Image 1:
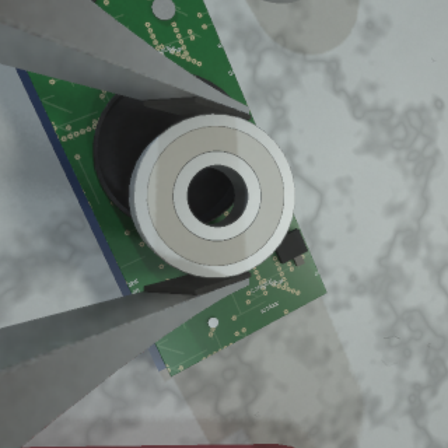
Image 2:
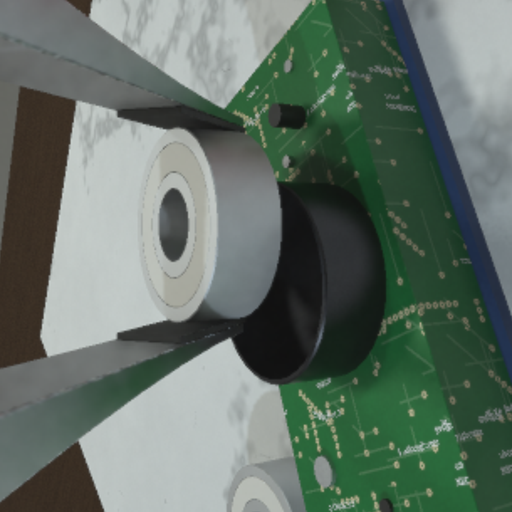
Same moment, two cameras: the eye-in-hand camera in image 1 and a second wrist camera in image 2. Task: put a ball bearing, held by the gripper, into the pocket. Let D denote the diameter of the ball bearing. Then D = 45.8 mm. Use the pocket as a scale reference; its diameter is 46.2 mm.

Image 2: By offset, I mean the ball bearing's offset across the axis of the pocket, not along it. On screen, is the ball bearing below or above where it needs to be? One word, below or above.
above

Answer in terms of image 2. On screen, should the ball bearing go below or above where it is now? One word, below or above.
below

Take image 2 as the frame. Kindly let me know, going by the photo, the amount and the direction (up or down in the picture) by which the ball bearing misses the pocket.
Up, 14.2 mm

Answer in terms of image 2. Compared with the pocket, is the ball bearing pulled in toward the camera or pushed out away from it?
Pushed out

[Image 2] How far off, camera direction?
7.8 mm too far from the camera.

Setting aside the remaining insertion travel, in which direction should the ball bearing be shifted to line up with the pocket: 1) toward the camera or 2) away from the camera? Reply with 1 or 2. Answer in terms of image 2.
1
